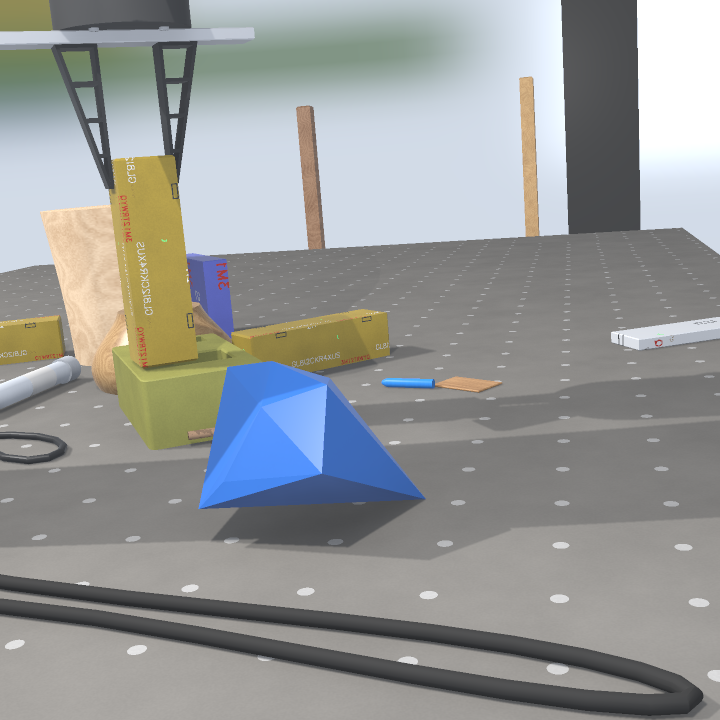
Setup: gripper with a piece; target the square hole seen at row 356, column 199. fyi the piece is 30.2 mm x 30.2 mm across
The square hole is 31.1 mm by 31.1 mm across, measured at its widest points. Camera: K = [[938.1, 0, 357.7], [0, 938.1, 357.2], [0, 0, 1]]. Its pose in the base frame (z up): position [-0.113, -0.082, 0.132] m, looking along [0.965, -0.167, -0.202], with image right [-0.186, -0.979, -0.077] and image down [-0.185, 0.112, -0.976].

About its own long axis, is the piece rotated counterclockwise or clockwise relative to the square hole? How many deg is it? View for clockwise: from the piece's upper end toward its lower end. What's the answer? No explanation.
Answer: Counterclockwise, 1.6°

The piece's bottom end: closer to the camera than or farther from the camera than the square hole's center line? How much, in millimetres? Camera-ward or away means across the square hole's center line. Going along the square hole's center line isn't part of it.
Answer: Unclear from this view: somewhere between 9.0 mm closer and 4.0 mm farther. I'd look again from closer, or from another side.

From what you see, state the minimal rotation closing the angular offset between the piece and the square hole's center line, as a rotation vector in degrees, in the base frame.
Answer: [0, -1, 0]

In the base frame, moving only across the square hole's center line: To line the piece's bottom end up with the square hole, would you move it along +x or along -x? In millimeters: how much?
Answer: Can't tell exactly from this view: somewhere between 1.0 mm +x and 14.0 mm +x. I'd look again from closer, or from another side.

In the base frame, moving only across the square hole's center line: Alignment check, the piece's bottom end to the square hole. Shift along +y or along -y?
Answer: -y

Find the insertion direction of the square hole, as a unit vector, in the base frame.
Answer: [0.00, 0.00, -1.00]

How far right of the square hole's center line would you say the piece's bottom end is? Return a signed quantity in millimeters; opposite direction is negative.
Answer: -19.0

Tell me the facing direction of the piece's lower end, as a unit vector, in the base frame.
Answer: [-0.02, 0.00, -1.00]

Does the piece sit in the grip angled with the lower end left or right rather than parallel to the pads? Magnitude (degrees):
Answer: Left, 0.1°
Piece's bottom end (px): (164, 360)
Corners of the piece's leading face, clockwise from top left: (133, 360), (183, 353), (195, 360), (143, 368)
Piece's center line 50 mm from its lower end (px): (152, 267)
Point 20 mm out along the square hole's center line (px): (195, 320)
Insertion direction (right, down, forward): [0.08, 0.98, 0.20]
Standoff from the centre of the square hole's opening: 1.4 mm
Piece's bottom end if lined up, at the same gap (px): (199, 354)
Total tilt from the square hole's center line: 0.9°
